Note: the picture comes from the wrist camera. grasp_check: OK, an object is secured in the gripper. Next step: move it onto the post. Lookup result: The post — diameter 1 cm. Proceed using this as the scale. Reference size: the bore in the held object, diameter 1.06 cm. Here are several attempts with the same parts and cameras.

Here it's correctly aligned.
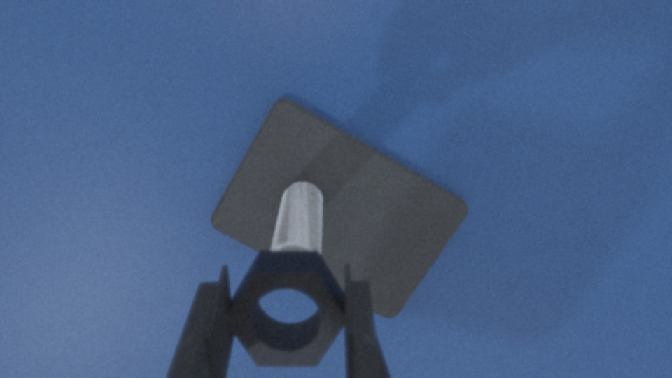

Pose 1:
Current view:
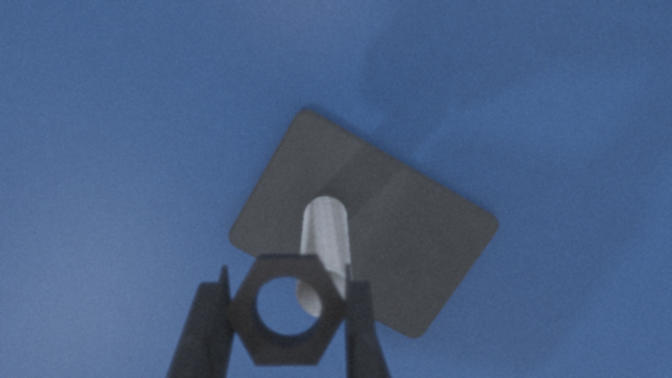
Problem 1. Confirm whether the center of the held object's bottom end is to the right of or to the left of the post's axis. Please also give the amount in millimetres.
Left, 6 mm
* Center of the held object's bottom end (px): [289, 302]
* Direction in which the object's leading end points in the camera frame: [-0.03, 0.02, 1.00]

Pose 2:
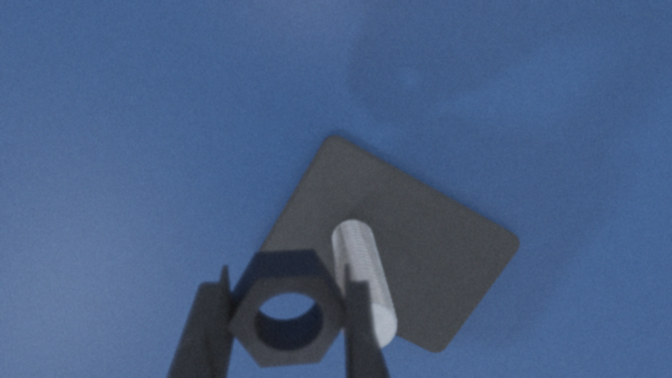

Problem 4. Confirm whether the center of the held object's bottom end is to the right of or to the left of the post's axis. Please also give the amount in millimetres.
Left, 14 mm
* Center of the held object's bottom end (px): [285, 292]
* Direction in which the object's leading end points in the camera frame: [-0.14, -0.39, 0.91]

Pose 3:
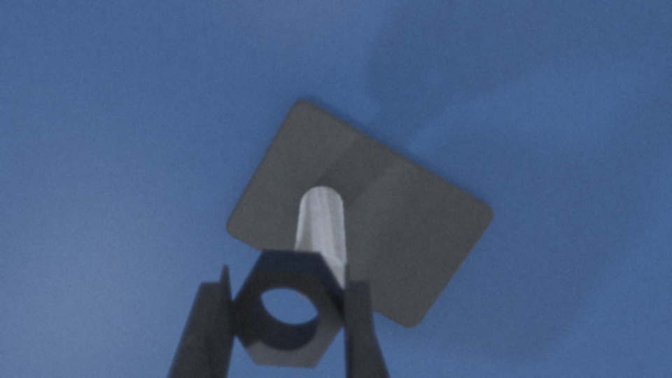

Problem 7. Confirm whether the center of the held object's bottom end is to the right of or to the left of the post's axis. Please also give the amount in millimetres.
Left, 4 mm
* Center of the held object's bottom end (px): [292, 295]
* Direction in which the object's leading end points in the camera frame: [0.09, -0.28, 0.96]

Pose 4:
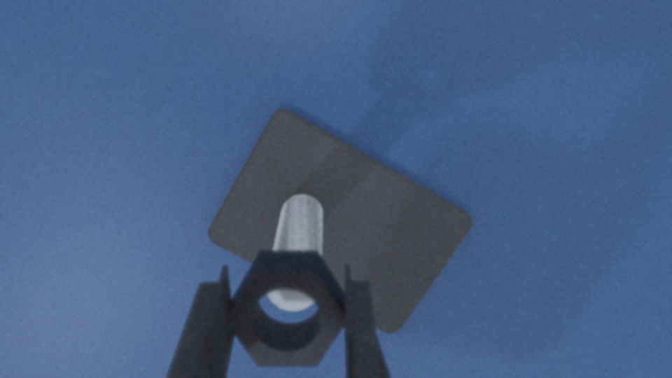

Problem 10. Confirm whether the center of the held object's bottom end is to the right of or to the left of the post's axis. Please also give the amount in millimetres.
0 mm
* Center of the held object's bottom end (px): [289, 294]
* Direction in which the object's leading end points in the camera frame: [-0.01, -0.30, 0.95]

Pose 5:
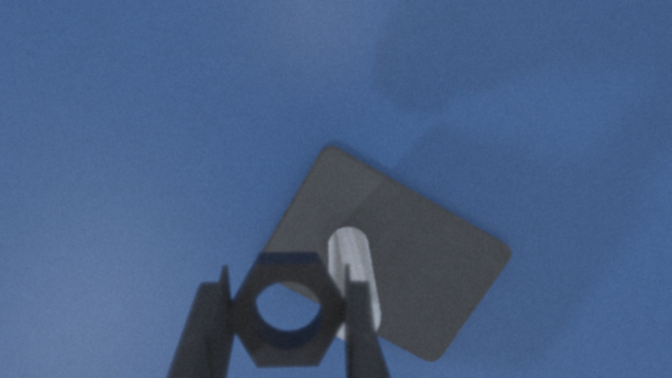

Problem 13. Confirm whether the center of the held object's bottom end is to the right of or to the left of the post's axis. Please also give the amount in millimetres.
Left, 11 mm
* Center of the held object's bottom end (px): [288, 299]
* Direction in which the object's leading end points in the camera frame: [-0.05, -0.11, 0.99]

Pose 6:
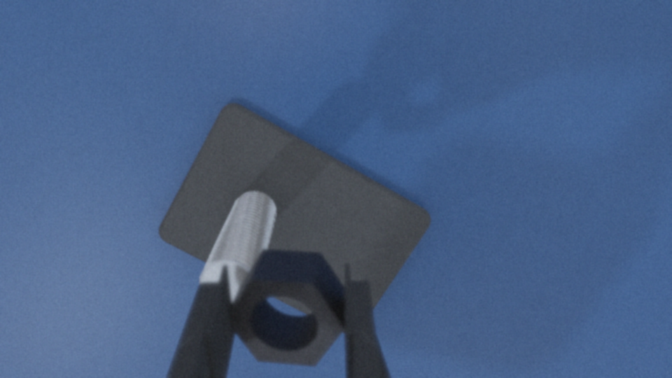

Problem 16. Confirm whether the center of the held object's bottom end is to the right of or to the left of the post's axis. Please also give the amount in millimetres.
Right, 11 mm
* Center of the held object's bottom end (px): [294, 290]
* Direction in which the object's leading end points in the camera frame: [0.12, -0.46, 0.88]

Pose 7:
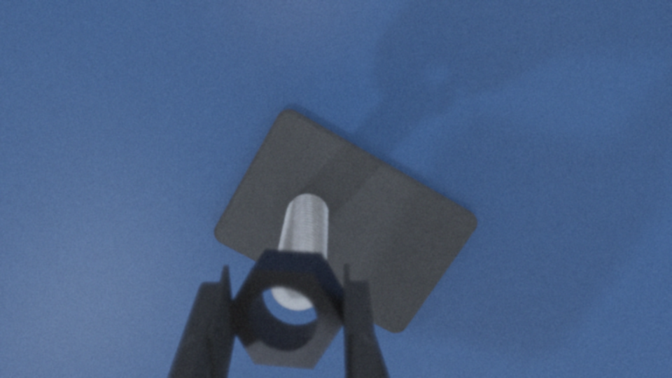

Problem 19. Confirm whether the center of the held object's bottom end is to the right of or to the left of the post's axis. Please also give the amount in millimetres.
0 mm
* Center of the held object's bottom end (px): [294, 295]
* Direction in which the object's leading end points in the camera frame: [0.14, -0.27, 0.95]
